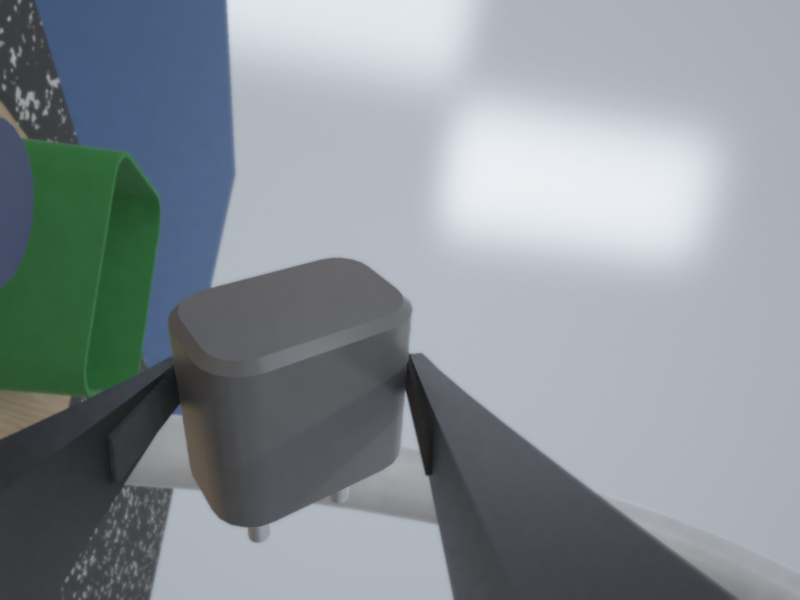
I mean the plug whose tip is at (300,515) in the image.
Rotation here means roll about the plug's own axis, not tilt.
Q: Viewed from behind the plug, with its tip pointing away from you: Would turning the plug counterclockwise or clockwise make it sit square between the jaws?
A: clockwise
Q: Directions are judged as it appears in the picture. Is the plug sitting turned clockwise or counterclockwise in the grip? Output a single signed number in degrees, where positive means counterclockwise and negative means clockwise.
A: 32
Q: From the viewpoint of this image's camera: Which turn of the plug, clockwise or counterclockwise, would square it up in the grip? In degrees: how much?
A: clockwise, 32°
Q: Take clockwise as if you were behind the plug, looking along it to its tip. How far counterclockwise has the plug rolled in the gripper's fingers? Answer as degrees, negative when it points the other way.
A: 32
